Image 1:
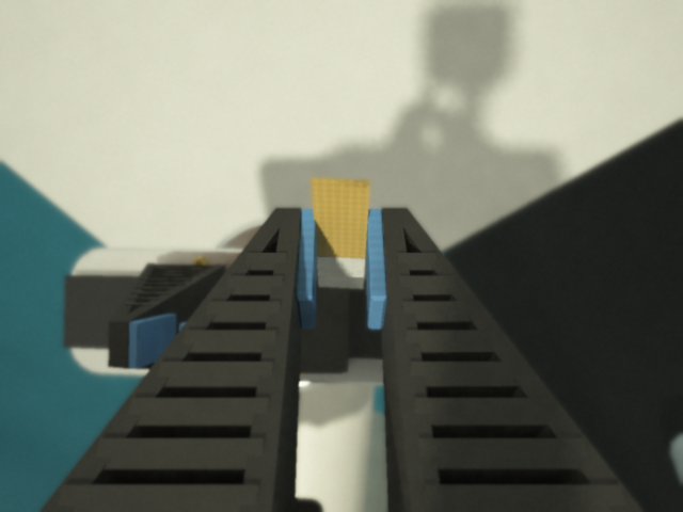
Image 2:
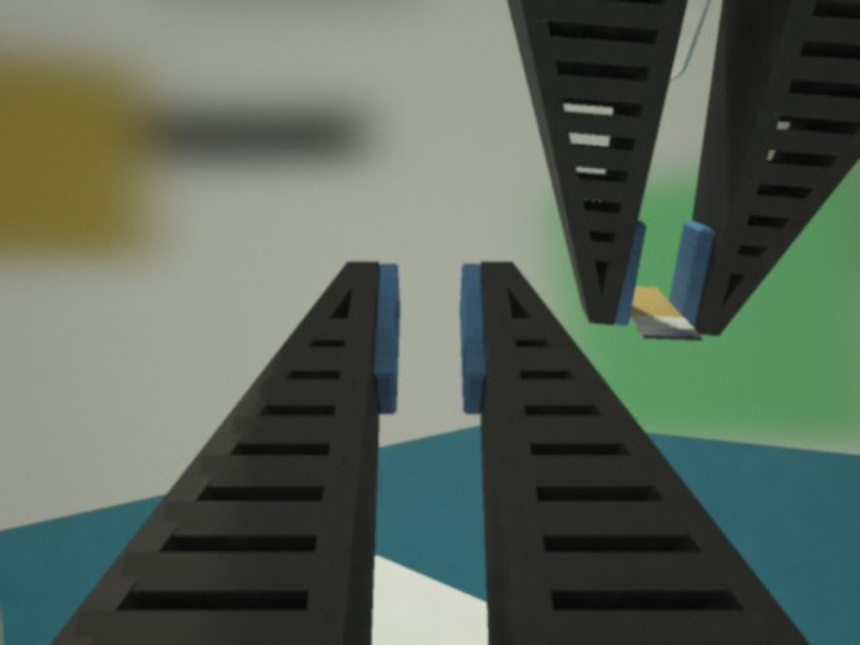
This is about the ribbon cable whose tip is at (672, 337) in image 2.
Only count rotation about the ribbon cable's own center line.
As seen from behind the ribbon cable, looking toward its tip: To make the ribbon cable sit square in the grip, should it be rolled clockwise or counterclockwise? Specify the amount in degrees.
4° counterclockwise
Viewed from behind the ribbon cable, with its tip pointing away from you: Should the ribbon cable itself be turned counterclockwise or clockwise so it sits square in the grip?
counterclockwise
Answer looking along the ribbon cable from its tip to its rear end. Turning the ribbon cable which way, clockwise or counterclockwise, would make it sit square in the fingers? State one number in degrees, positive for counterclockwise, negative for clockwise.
-4
